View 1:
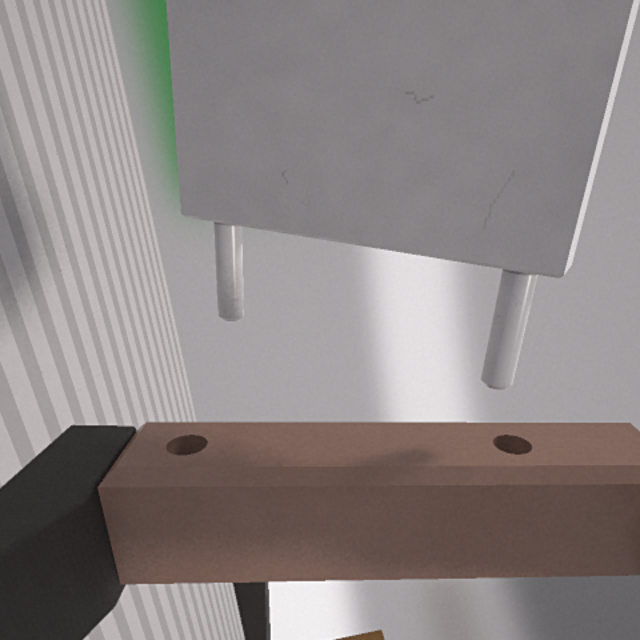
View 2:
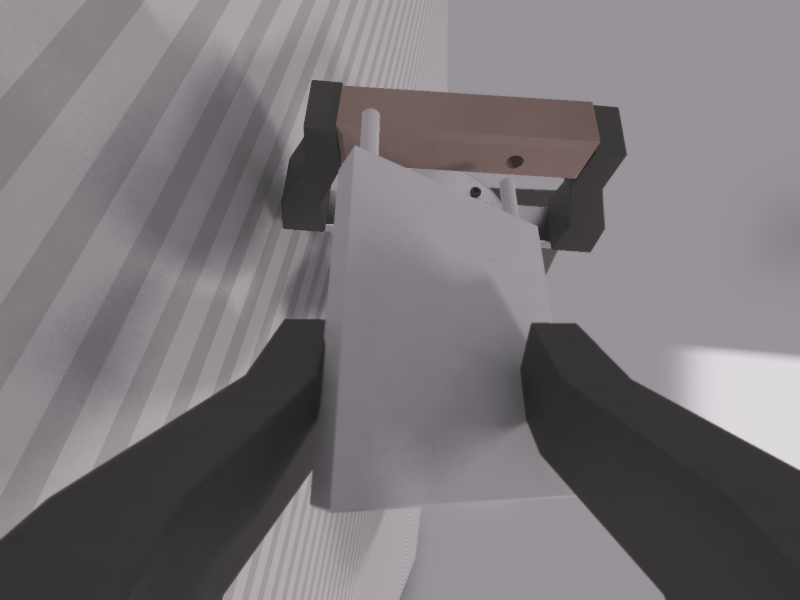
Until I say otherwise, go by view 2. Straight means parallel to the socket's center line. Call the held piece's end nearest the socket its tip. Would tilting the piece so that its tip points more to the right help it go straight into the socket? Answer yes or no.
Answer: yes

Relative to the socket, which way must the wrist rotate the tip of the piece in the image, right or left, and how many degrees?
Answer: Right, 3 degrees

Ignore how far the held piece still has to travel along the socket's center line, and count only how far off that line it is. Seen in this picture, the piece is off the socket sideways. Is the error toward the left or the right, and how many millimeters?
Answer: Toward the right, 1.1 mm

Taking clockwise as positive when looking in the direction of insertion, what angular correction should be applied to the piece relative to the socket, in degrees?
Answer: -30°

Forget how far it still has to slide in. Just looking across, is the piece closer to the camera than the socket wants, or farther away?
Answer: closer

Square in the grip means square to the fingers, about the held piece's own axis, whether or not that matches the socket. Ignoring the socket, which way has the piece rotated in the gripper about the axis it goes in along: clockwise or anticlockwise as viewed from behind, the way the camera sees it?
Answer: clockwise

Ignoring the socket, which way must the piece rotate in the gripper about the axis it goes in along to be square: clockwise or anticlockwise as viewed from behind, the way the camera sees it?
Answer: anticlockwise

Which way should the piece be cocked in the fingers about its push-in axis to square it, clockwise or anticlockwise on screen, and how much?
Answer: anticlockwise, 30°
